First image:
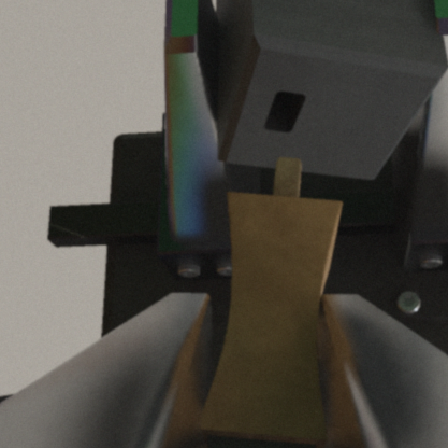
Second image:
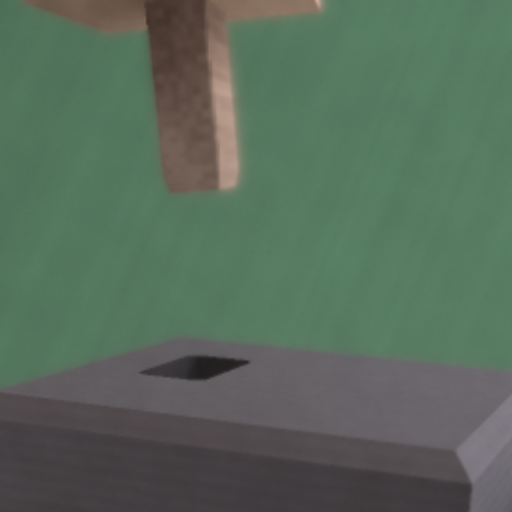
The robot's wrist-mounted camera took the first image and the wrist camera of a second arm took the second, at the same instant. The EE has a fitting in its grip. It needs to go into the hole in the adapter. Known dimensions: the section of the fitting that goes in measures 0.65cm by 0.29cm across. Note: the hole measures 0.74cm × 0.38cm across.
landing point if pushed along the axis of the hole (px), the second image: [199, 366]
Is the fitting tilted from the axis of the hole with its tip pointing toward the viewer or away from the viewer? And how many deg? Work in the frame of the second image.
toward, 1 deg
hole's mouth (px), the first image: [284, 112]
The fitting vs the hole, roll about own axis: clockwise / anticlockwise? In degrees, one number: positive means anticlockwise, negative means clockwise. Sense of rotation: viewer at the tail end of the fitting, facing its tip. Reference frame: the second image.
14
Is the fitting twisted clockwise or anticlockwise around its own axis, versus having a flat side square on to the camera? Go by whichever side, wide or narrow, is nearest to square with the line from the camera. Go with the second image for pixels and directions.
clockwise
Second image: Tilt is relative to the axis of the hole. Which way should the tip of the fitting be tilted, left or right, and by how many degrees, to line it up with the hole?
Left, 7 degrees
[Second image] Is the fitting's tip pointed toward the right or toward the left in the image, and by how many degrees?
Toward the right, 7°
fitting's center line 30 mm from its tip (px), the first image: [265, 416]
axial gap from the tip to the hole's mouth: 9.0 mm
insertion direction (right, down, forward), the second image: [-0.05, 0.94, 0.33]
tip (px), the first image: [288, 172]
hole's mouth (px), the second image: [197, 367]
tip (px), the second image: [204, 190]
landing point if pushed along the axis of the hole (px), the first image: [285, 111]
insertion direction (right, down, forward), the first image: [-0.04, -0.92, 0.38]
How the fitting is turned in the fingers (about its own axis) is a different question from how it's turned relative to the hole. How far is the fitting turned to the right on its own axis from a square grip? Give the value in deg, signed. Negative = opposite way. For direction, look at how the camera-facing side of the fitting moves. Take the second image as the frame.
0
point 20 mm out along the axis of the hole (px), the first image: [292, 254]
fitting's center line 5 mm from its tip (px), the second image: [194, 84]
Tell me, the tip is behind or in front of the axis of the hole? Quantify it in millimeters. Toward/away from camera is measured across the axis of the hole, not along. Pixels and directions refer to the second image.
behind, 0.2 mm
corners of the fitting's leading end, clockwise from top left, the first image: [278, 156], [300, 158], [298, 186], [277, 184]
